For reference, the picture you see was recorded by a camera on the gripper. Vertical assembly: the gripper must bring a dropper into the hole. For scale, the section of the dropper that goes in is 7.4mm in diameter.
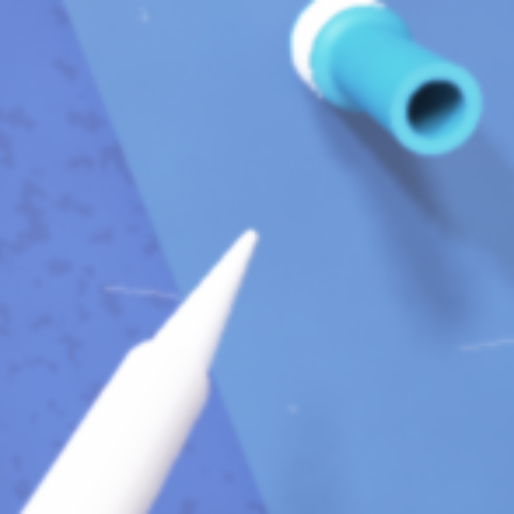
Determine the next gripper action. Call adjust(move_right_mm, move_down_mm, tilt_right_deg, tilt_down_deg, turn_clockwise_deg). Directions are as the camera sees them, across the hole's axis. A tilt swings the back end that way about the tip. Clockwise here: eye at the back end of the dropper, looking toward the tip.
adjust(22.9, -16.8, 17, -5, 0)
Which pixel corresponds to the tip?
(250, 237)
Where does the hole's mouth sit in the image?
(435, 109)
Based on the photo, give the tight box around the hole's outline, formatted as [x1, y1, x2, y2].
[405, 78, 466, 139]
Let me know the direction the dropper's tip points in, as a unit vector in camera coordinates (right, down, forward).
[0.33, -0.47, 0.82]
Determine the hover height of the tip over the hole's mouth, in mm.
1 mm
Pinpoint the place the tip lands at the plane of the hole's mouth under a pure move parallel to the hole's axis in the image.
(249, 235)
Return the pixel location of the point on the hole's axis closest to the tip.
(438, 110)
